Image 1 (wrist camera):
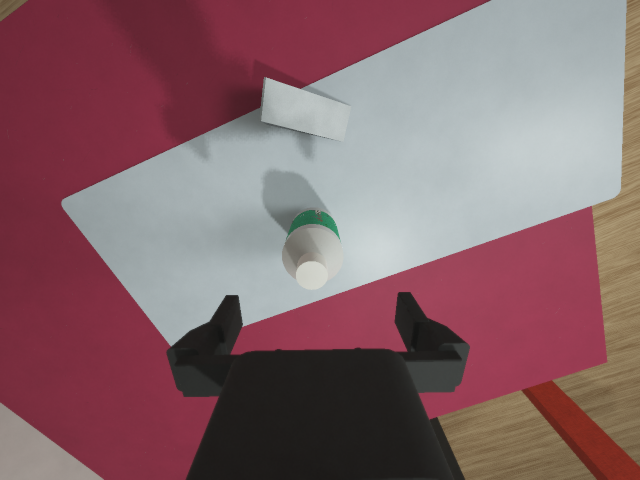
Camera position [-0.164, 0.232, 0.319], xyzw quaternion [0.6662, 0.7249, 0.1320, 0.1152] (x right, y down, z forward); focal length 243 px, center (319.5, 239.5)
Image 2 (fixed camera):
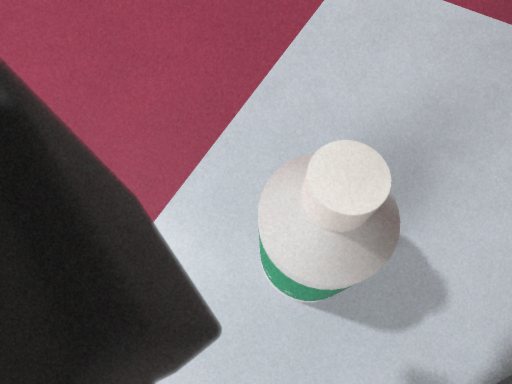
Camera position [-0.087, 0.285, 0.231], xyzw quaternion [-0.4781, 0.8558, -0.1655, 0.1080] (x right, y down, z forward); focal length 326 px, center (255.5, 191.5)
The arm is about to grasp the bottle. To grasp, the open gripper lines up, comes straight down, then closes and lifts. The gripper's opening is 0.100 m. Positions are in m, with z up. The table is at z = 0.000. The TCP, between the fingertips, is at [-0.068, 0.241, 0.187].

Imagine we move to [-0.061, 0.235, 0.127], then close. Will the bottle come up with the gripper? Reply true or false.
true

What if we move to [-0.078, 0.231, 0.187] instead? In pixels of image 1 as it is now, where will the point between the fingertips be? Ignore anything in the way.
[304, 295]

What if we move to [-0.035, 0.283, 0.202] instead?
[379, 371]

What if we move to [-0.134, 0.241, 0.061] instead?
[323, 181]

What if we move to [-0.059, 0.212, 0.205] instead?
[268, 338]
